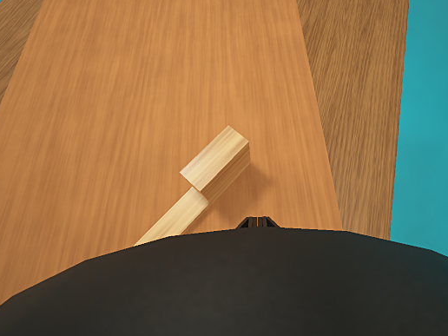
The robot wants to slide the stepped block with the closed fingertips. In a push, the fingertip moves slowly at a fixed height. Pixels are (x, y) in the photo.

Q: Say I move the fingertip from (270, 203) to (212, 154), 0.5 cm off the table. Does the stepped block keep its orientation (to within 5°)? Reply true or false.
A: false
